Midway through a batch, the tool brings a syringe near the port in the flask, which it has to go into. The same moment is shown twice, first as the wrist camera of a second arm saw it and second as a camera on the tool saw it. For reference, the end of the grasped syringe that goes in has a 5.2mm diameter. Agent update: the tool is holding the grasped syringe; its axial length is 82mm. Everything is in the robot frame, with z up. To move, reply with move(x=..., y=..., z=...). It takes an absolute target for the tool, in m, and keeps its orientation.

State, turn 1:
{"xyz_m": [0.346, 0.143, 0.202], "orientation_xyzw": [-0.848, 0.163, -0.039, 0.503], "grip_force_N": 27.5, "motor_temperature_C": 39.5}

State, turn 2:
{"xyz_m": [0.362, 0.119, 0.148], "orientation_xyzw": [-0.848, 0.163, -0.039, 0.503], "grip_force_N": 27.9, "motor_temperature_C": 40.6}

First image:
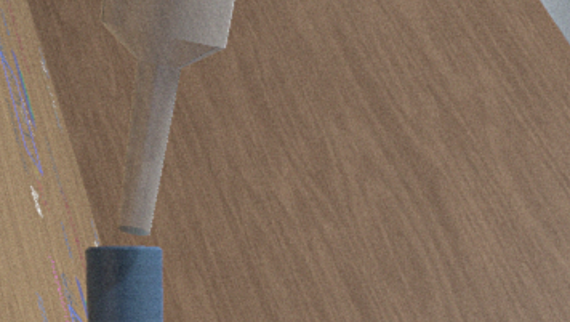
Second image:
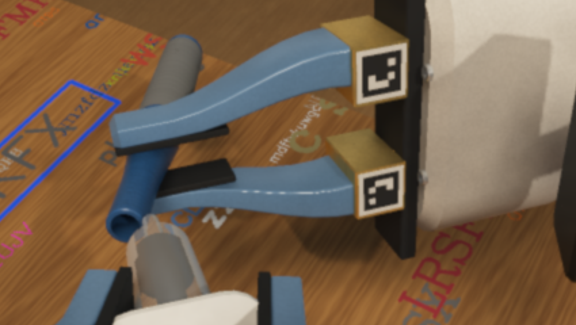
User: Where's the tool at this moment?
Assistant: [0.362, 0.119, 0.148]
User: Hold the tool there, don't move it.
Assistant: move(x=0.362, y=0.119, z=0.148)
